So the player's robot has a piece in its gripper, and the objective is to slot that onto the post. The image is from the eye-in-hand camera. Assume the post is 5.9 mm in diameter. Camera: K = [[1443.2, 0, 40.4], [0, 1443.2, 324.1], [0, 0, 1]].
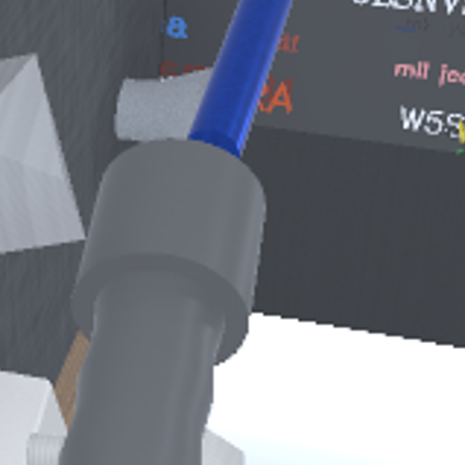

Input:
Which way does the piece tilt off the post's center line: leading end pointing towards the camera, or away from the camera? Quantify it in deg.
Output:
2 degrees towards
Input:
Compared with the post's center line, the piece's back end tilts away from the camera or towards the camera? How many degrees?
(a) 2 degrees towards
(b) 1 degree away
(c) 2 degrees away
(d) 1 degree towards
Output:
c
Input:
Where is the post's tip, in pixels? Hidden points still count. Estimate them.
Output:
[211, 153]
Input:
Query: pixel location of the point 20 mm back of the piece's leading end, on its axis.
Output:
[153, 348]
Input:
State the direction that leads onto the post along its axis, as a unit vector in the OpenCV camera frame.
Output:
[0.30, -0.68, 0.67]
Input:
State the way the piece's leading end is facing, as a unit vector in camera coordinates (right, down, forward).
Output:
[0.20, -0.73, 0.65]
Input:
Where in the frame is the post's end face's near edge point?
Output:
[219, 131]
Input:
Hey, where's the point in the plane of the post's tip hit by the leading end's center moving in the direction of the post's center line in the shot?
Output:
[199, 152]
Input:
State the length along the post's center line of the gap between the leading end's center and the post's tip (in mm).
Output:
7.9
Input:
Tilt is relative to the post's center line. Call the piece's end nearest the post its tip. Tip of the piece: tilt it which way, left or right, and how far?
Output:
6° to the right
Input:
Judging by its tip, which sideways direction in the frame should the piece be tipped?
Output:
Right
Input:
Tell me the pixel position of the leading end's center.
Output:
[182, 200]
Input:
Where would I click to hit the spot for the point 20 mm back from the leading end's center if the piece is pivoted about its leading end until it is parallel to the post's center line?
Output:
[131, 337]
